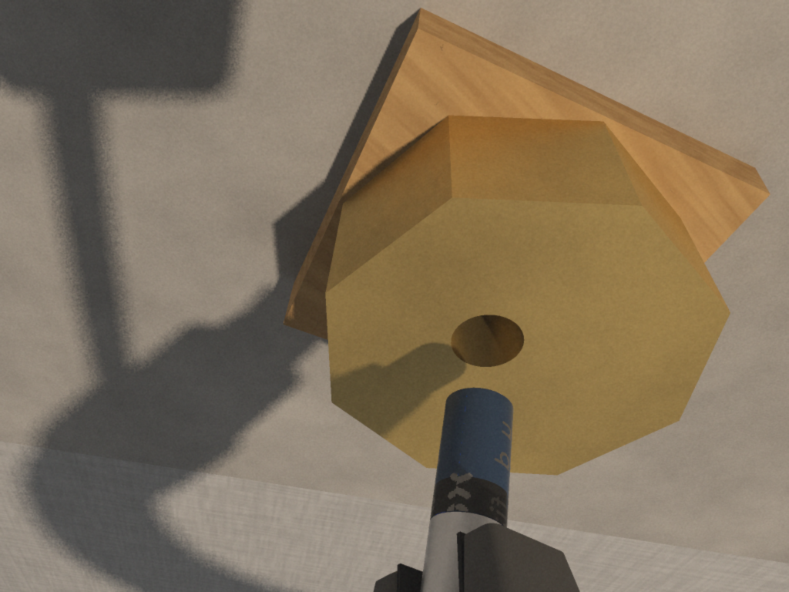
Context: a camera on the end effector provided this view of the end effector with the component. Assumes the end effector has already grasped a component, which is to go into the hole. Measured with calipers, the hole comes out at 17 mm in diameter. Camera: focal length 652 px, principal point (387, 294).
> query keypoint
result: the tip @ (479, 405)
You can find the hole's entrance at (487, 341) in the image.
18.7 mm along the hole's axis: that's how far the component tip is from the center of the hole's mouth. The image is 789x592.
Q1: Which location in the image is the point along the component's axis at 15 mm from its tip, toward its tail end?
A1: (473, 470)
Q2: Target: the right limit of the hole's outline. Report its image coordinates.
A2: (524, 339)
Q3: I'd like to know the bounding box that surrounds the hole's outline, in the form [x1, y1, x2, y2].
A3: [451, 314, 523, 366]
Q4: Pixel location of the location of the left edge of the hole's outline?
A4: (451, 344)
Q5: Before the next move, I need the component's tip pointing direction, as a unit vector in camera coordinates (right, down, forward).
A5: [0.17, -0.74, 0.65]
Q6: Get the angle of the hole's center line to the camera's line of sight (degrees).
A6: 44.2
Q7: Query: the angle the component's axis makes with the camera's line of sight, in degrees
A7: 57.8
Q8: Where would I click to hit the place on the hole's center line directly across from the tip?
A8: (493, 403)
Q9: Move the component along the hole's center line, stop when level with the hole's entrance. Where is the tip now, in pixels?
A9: (474, 343)
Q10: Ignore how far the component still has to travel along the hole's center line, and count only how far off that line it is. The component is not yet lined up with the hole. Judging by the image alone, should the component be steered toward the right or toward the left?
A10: Toward the right
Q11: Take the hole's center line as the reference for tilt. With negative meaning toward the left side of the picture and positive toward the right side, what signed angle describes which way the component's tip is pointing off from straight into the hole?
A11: +8.2°
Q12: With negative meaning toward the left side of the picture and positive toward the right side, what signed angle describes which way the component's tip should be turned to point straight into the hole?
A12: -8.2°
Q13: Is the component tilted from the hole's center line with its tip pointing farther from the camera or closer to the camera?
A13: Closer
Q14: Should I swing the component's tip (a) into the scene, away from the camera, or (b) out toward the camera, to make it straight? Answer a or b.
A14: a
